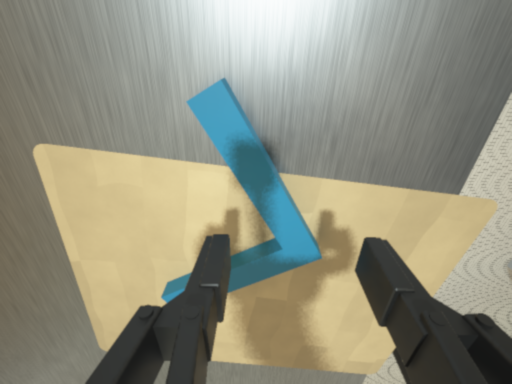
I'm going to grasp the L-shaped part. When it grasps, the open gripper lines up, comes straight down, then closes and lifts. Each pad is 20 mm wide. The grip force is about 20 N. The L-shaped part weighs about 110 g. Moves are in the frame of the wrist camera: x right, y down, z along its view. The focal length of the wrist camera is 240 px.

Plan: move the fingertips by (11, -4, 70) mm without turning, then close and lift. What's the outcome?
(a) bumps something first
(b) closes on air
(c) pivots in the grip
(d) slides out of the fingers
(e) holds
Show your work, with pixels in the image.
Open fingertips: (253, 225) and (334, 227)
Their height above the table: 12 mm
Way in: clear.
The fingers overlap it by 6 mm from their tips.
Width at the pads: 38 mm
Once gripped, the pads press on it head-on.
Weight: about 110 g
Center of mass: (245, 232), 37 mm horizontally from the middle of where it's gripped
The pads can hold that.
Answer: e
